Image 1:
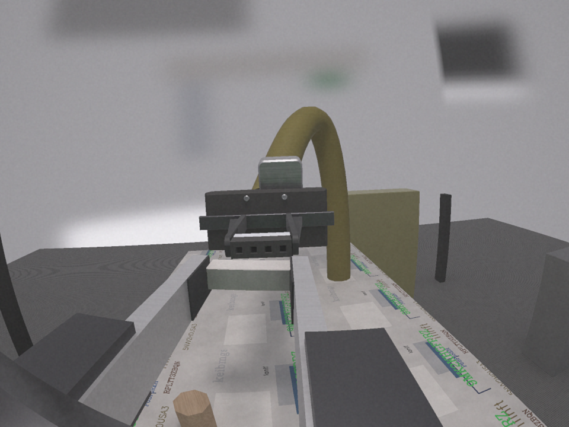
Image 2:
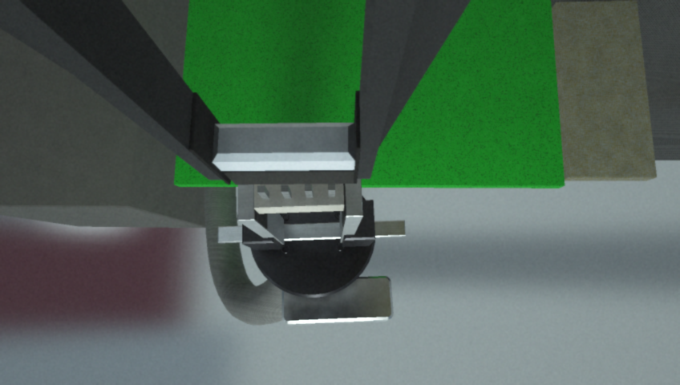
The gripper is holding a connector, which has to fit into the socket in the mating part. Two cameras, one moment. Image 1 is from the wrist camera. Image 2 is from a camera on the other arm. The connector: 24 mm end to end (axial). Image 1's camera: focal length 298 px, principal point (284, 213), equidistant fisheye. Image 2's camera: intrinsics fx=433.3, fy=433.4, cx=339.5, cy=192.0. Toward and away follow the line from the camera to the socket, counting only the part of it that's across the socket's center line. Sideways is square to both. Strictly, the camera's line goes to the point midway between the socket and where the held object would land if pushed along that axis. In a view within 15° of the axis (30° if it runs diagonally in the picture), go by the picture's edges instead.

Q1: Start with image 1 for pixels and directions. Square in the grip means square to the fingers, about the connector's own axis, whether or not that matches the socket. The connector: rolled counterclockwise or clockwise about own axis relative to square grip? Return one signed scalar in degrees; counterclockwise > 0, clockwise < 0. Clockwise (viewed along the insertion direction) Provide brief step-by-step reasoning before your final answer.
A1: Across its leading end, its midline runs from (226, 261) to (282, 261)
Square in the fingers, that would run from (226, 261) to (282, 261)
So it's rolled about 0°
Answer: 0
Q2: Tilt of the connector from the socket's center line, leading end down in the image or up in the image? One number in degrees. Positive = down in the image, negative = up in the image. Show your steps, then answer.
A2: Leading end at (253, 261)
20 mm back along its center line: (249, 276)
If it were straight, that would be at (250, 275)
The difference has a component of 0.7 px down in the image
At about 2.33 px/mm, that's 0.7 / 2.33 = 0.3 mm
Its rear end leans asin(0.3 / 20) = 1° that way, so its leading end points up in the image
Answer: -1
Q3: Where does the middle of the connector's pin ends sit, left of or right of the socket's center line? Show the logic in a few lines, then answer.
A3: Leading end at (253, 261), socket at (260, 249)
Gap along the axis ≈ 23.6 mm
Pushed straight in, it lands at (256, 249)
Its miss has a component of 4.0 px left
Scale that way ≈ 1.83 px/mm
Offset = 4.0 / 1.83 = 2.2 mm
Answer: left
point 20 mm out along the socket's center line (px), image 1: (259, 259)
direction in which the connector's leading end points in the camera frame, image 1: [0.00, -0.14, 0.99]
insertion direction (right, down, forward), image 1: [-0.03, -0.13, 0.99]
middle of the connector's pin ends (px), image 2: (296, 187)
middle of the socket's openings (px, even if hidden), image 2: (294, 168)
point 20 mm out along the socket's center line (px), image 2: (301, 184)
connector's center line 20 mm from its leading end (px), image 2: (300, 199)
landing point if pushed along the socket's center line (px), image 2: (287, 168)
